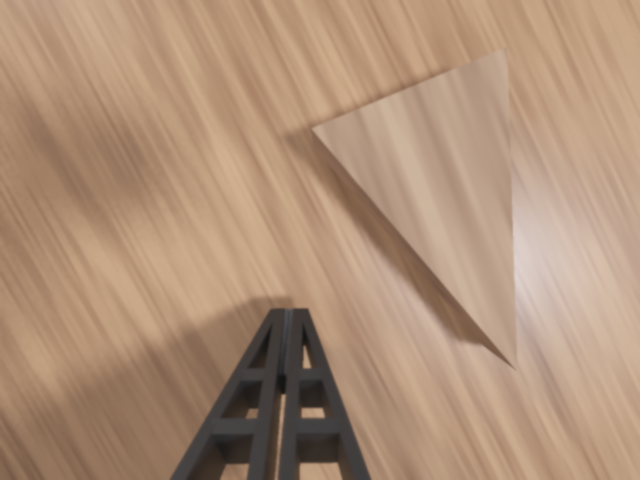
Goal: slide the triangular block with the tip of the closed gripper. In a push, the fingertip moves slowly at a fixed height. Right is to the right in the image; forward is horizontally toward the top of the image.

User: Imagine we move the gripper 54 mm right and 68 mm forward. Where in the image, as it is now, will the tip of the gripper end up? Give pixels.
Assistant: (460, 107)

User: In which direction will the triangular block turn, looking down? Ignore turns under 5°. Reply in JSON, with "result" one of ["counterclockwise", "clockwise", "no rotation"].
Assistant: {"result": "clockwise"}
